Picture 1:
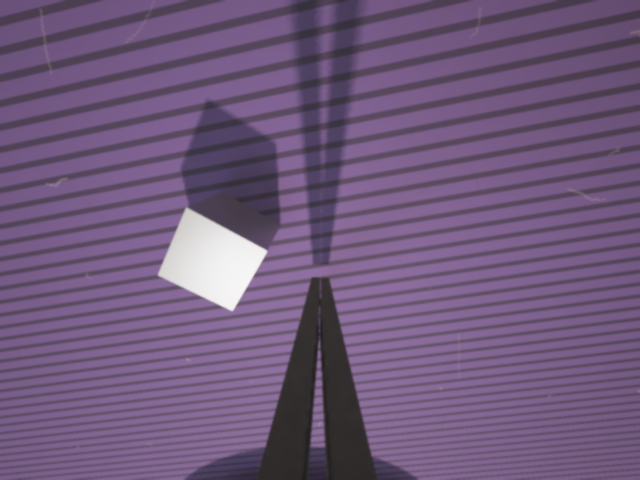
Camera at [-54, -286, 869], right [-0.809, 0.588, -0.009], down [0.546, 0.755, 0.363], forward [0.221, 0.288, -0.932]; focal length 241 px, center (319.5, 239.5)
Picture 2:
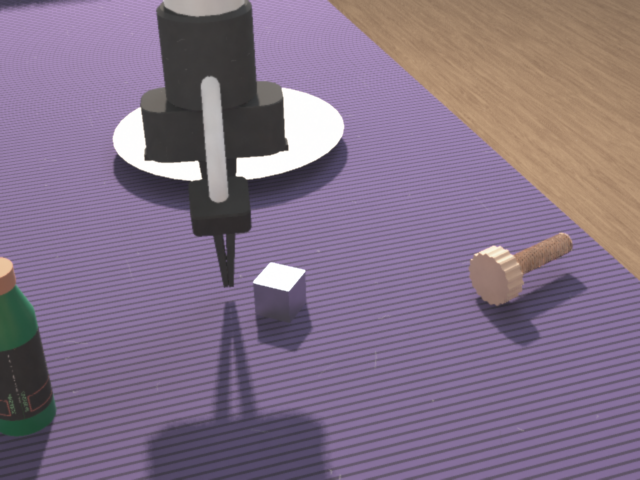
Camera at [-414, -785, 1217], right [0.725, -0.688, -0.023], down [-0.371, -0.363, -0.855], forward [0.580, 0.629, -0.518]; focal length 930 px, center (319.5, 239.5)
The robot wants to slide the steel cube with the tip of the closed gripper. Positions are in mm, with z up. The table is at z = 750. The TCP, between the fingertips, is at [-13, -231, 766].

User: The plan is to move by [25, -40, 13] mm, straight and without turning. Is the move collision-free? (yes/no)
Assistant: no
